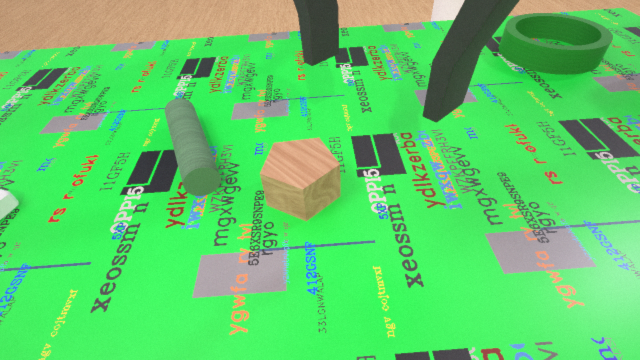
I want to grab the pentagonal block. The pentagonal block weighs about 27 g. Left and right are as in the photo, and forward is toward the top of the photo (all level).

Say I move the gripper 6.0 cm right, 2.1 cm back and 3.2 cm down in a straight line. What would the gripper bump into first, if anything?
Nothing
